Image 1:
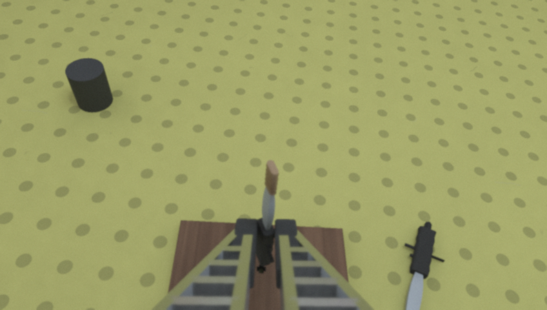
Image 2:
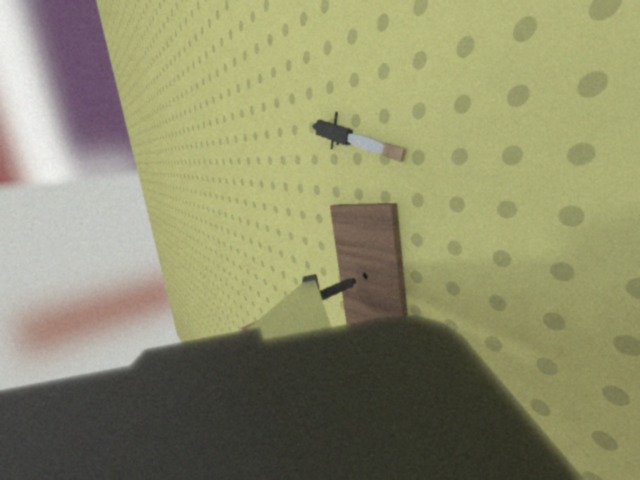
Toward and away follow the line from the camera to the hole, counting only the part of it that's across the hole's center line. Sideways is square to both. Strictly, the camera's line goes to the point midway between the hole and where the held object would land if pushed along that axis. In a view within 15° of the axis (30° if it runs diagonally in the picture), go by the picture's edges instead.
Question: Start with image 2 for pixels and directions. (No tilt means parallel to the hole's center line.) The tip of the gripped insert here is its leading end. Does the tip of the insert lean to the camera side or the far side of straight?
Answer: It leans to the camera side, by 2°.
